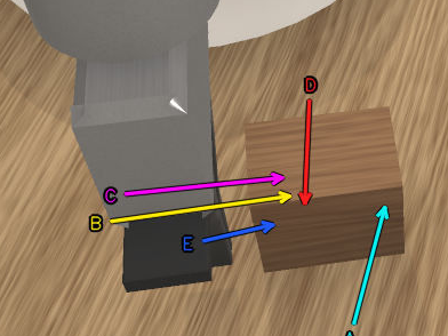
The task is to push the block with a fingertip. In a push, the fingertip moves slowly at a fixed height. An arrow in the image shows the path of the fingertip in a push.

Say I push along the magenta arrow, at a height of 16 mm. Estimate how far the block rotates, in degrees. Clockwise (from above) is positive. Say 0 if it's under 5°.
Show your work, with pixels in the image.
The push goes from (125, 194) to (282, 177).
In the image, it goes mostly right.
The center of mass is at (326, 190). Projected to the push's height, it's at (327, 196).
The push's line passes above the center of mass.
Pushing right, above the center of mass, turns it clockwise.
Answer: 7
